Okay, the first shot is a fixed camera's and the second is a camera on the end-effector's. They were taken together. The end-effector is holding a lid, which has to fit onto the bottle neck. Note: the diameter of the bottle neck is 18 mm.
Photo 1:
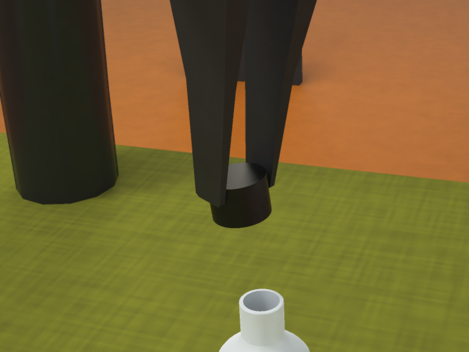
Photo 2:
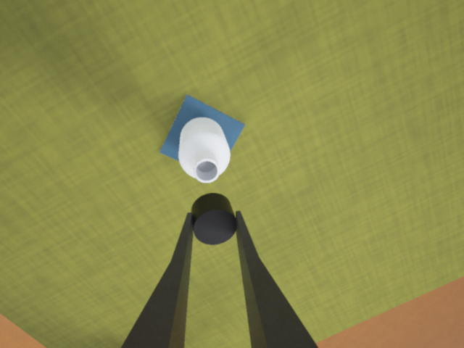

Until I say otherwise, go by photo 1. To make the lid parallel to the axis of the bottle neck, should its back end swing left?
No

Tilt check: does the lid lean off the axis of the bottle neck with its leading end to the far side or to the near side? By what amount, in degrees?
1 degree to the near side

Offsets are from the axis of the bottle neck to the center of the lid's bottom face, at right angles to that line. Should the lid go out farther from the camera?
No

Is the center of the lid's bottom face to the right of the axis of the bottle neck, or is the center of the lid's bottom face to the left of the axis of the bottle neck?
Left

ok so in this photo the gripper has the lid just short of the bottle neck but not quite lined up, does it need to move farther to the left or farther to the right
farther to the right

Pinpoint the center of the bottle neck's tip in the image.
[261, 300]

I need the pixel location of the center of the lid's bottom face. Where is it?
[242, 213]

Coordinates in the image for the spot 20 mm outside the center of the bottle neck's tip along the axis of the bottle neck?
[259, 257]

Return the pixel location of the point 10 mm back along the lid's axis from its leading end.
[238, 190]

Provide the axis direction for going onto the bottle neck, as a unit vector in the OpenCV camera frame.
[0.05, 0.90, 0.42]

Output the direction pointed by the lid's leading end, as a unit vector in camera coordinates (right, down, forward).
[0.15, 0.90, 0.41]

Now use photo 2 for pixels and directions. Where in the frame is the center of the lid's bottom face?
[211, 209]

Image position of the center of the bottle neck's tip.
[206, 171]

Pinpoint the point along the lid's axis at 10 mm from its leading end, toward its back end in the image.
[213, 220]

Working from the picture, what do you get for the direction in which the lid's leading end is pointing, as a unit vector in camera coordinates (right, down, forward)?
[-0.20, -0.47, 0.86]

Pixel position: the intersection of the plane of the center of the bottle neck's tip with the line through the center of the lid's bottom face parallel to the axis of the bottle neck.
[207, 182]

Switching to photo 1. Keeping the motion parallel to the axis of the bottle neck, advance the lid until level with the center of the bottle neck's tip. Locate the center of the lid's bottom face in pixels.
[246, 293]

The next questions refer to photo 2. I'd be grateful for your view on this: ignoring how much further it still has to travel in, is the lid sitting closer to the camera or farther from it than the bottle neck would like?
farther

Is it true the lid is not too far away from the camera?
No
